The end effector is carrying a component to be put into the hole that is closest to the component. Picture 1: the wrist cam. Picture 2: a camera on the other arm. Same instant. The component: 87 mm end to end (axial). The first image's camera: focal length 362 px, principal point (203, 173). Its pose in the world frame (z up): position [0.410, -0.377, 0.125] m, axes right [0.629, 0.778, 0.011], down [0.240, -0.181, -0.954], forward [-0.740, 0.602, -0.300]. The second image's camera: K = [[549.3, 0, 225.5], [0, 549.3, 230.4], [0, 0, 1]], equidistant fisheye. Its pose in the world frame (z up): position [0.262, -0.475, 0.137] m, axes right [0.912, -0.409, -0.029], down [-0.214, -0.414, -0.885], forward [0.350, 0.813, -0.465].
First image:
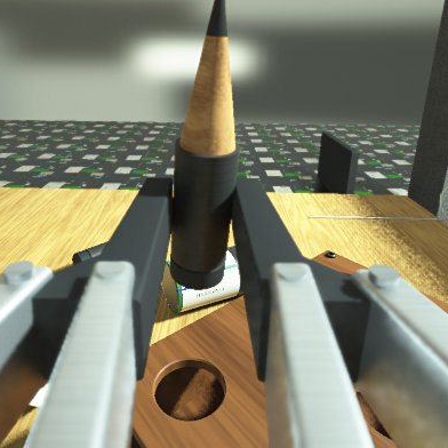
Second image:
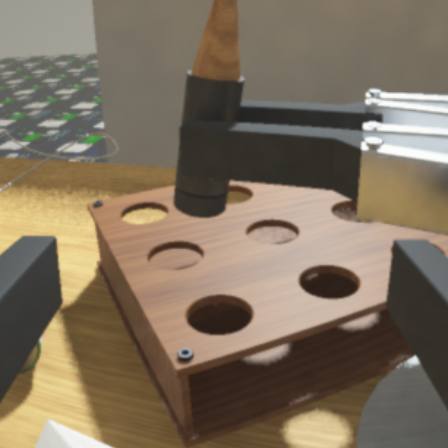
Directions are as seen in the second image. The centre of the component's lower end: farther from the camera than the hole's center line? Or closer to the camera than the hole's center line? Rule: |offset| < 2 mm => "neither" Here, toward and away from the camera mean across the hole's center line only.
farther
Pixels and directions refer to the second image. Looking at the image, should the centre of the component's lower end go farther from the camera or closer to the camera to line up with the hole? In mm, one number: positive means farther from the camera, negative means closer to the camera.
-4.3
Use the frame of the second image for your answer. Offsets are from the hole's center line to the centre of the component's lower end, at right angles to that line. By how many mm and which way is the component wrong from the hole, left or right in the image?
5.4 mm left
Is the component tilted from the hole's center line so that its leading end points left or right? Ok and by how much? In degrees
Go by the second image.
9° left
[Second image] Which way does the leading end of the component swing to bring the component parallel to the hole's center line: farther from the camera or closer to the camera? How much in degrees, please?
1° farther
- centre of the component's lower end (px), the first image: (197, 272)
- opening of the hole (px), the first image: (189, 386)
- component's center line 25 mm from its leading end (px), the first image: (202, 211)
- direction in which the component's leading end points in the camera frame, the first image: [-0.07, 0.90, 0.44]
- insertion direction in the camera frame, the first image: [-0.01, 0.95, 0.30]
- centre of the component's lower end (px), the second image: (199, 207)
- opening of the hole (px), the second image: (219, 313)
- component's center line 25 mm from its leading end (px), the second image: (207, 140)
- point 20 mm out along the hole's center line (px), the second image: (217, 270)
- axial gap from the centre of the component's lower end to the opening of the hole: 43.8 mm
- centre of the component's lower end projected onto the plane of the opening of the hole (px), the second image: (205, 308)
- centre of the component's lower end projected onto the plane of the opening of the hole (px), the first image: (196, 372)
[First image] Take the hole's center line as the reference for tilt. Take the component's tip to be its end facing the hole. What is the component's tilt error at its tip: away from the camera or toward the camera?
The tip is off by 9° away from the camera.
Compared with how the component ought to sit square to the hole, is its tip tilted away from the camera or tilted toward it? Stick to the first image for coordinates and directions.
Away from the camera
